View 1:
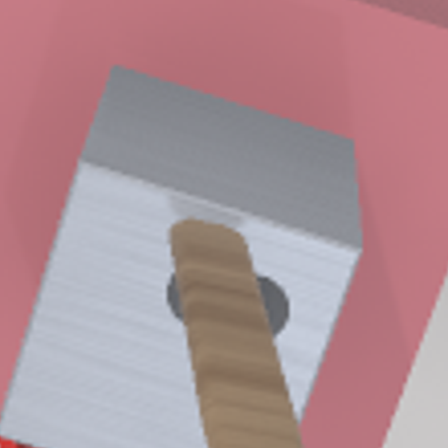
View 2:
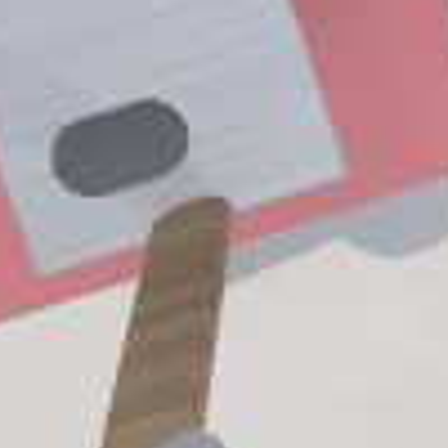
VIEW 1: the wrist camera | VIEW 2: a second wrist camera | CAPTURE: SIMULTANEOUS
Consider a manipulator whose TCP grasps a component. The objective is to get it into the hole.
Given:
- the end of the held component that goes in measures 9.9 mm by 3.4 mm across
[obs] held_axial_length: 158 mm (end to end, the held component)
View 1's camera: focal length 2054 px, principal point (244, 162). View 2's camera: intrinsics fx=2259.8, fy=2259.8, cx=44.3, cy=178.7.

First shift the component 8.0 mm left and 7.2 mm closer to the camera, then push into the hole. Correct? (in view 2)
No. Swing the component's back end 6 deg right and 3 deg closer to the camera, pivoting on its leading end. Twist it 4 deg clockwise, as seen from its back end. Then make that move, and guide it straight in.
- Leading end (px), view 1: (205, 228)
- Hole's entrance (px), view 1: (228, 301)
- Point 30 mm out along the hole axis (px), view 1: (219, 395)
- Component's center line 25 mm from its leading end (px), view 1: (221, 301)
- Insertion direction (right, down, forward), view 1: [0.03, -0.29, 0.96]
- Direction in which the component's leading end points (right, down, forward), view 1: [-0.09, -0.30, 0.95]
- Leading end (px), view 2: (194, 208)
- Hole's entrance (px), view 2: (119, 148)
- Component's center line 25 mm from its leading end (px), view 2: (178, 296)
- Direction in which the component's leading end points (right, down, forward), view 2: [0.13, -0.35, 0.93]
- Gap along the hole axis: 1.6 mm
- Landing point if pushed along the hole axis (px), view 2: (194, 203)
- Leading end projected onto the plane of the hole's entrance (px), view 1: (205, 224)
